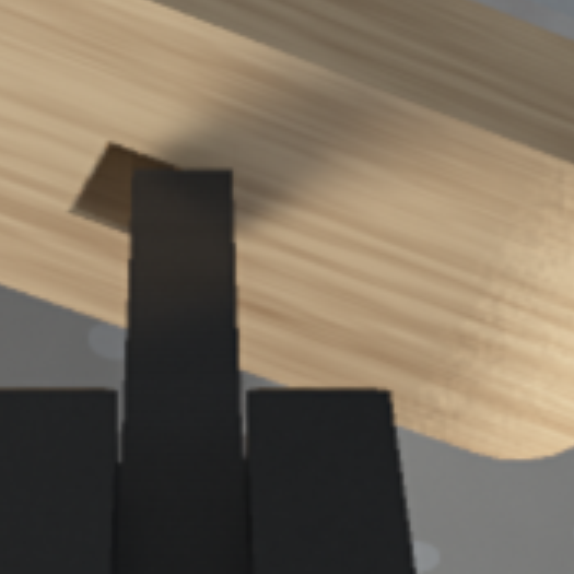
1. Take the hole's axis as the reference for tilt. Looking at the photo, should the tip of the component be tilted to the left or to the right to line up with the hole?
To the right.

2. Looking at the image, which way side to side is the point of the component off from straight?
Left

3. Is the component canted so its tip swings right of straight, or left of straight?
Left

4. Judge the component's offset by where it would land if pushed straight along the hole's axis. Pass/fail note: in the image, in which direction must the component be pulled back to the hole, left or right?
Left

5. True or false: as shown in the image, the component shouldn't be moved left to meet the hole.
False

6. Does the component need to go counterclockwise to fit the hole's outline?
No
